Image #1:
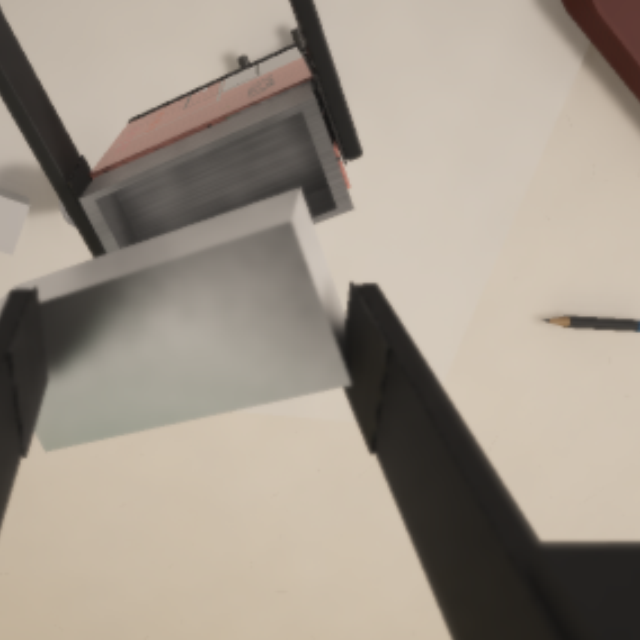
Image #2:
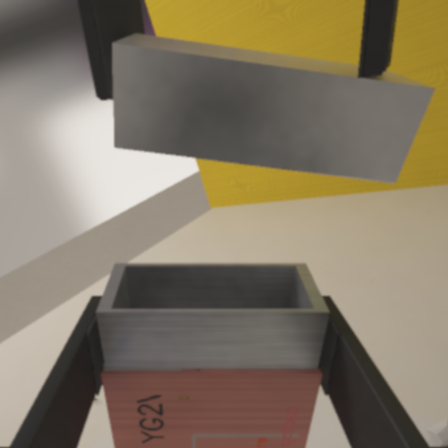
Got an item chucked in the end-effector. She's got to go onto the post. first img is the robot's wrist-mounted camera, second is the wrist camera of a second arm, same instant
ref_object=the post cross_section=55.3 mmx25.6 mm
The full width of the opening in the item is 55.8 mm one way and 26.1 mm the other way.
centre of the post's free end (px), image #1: (213, 204)
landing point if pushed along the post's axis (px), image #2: (242, 273)

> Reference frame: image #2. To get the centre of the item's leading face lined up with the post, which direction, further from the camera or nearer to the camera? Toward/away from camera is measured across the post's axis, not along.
nearer

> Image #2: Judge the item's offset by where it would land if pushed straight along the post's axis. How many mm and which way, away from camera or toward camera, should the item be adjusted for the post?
7.4 mm toward the camera.
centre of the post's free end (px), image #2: (211, 285)
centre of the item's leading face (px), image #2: (251, 147)
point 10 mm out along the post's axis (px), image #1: (211, 219)
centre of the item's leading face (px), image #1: (175, 307)
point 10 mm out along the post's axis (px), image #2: (212, 250)
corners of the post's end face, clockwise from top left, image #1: (78, 199), (315, 97), (354, 209), (128, 294)
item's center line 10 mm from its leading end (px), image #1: (162, 332)

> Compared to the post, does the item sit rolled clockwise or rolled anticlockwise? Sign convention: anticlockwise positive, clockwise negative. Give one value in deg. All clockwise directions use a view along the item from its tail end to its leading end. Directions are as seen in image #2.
-1
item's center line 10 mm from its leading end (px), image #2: (260, 98)
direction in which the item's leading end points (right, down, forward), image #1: [0.26, -0.44, 0.86]
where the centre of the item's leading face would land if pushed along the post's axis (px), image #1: (189, 244)

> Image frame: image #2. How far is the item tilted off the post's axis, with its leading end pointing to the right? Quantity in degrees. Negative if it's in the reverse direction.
-7

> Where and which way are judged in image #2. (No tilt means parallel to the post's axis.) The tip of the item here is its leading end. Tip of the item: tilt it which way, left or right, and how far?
7° to the right

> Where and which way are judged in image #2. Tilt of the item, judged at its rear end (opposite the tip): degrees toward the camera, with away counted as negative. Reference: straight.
3°

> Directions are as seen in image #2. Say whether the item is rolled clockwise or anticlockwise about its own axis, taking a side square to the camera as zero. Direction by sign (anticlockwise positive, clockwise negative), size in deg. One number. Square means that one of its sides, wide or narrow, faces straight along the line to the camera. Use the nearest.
+8
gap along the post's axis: 32.6 mm

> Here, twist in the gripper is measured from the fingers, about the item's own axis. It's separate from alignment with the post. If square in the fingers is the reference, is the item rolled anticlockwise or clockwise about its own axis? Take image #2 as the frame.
anticlockwise
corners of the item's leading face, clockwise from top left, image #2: (134, 117), (355, 145), (395, 184), (113, 148)
